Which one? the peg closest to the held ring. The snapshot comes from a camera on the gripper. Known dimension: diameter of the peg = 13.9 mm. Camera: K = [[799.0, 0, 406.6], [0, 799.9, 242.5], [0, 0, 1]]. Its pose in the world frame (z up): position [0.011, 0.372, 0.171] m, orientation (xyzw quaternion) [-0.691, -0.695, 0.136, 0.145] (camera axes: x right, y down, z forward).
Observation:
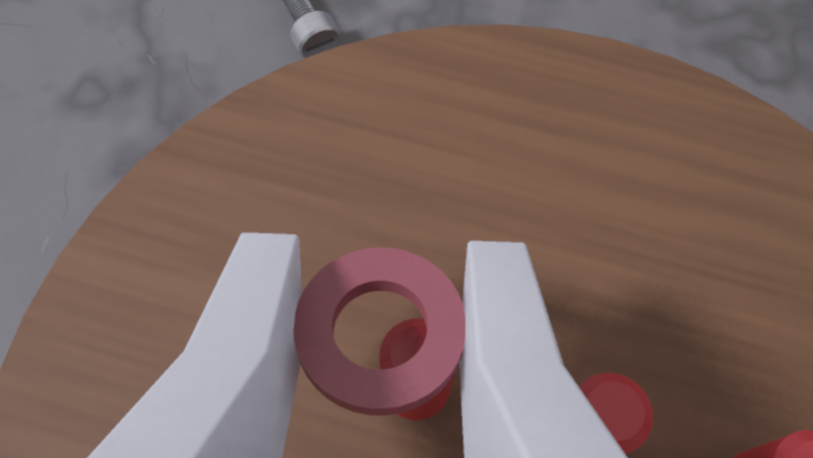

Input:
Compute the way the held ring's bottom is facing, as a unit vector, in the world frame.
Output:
[0.09, 0.00, -1.00]
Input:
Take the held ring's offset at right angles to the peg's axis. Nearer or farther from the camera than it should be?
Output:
farther
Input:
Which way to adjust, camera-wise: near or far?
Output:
Near.
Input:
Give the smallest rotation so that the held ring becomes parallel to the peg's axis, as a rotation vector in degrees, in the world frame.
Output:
[0, 5, 0]
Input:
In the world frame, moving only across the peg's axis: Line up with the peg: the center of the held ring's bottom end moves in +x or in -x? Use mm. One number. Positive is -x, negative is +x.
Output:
-0.9
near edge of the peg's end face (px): (418, 381)
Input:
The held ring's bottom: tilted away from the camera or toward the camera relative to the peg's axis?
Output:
toward
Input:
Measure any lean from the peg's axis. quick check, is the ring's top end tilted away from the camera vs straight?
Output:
yes
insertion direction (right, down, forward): [-0.01, 0.39, 0.92]
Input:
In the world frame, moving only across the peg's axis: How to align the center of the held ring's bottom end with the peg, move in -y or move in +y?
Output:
+y
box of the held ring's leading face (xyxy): [296, 259, 463, 415]
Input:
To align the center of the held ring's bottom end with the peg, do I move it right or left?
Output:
right
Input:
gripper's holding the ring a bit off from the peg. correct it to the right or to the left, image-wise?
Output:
to the right
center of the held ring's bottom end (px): (380, 333)
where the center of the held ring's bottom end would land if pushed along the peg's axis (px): (381, 347)
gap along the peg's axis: 8.6 mm
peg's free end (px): (419, 353)
